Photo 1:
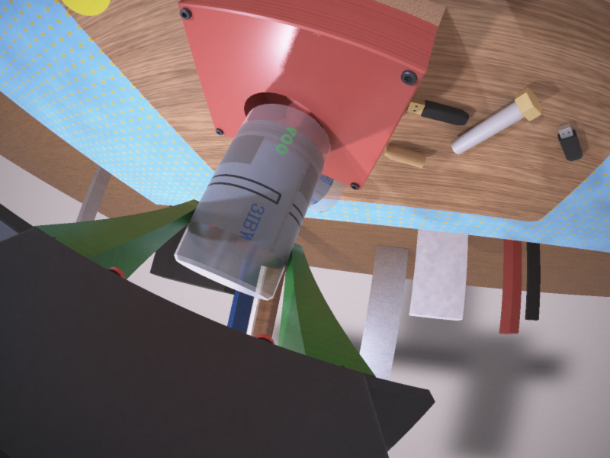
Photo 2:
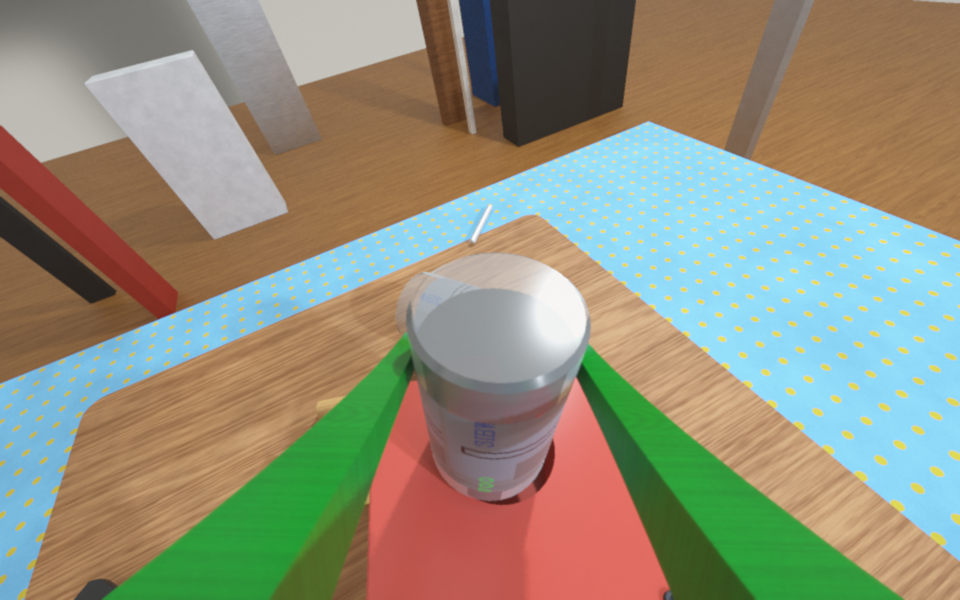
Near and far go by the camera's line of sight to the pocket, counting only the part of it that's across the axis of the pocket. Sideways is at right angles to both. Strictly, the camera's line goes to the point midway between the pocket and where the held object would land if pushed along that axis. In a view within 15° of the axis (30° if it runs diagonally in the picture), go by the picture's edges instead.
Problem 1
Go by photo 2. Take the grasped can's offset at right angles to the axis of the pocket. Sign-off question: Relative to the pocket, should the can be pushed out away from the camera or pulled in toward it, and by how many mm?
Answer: Out away from the camera, 1.7 mm
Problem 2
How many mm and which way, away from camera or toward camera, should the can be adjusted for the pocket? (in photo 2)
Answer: 1.7 mm away from the camera.
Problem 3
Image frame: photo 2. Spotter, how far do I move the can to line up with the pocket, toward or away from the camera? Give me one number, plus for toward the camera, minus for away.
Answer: -1.7 mm
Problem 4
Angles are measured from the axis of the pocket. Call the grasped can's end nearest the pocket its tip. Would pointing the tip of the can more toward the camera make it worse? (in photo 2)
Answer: No
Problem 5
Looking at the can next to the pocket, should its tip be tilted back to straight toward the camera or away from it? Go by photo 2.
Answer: Its tip should be tilted back toward the camera.
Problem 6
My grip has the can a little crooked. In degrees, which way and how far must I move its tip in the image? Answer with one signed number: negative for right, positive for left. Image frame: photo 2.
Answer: 3°
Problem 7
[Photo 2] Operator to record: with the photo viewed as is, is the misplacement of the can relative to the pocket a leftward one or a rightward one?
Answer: Leftward
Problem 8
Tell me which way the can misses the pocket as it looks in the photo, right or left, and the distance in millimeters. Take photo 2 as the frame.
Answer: Left, 5.3 millimeters
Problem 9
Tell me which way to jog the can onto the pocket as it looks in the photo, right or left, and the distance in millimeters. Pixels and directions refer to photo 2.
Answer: Right, 5.3 millimeters
